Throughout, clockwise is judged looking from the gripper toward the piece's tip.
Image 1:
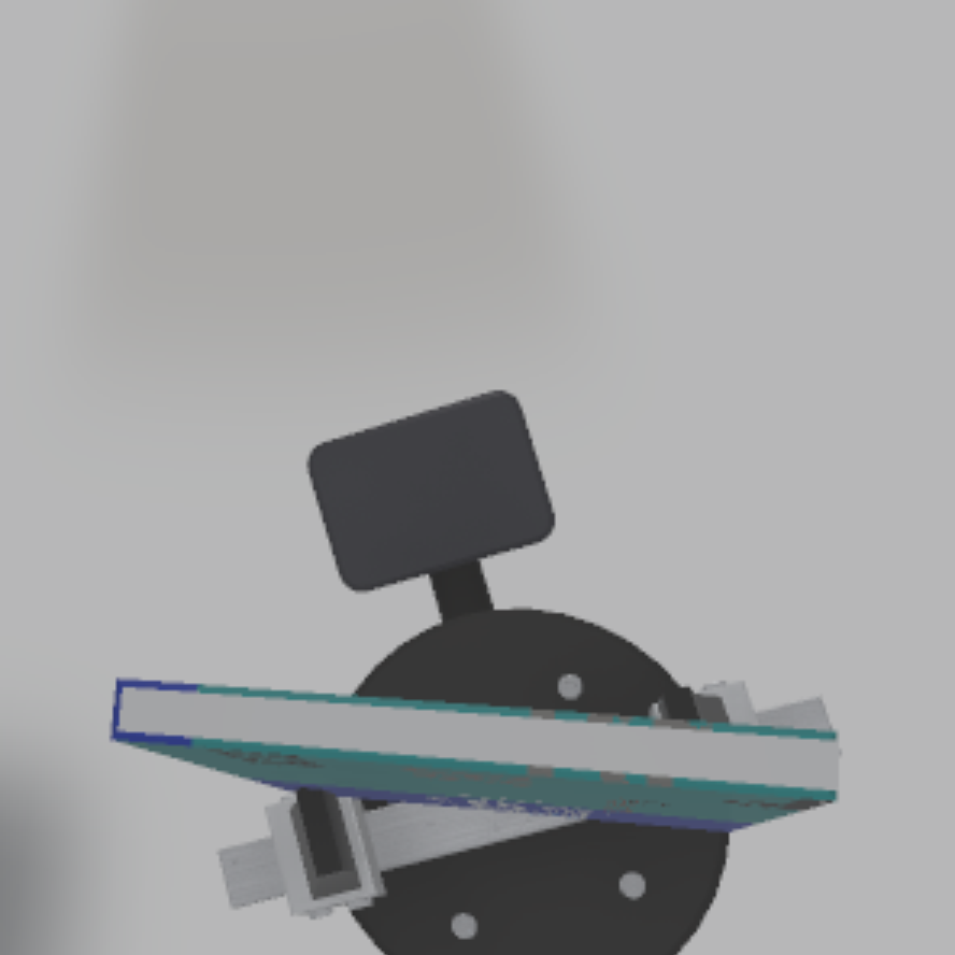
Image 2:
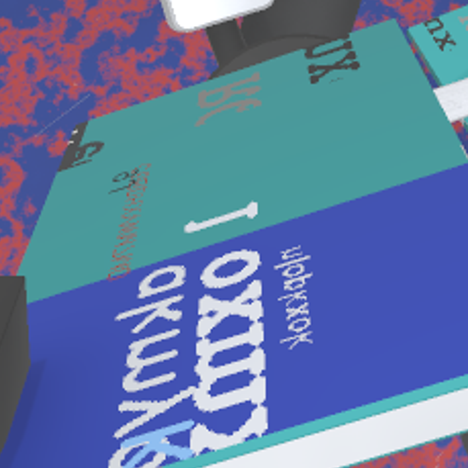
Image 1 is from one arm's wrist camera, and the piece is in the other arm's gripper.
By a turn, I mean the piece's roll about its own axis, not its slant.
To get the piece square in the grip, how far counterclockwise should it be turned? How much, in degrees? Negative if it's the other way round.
-19

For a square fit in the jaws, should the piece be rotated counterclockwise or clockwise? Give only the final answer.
clockwise
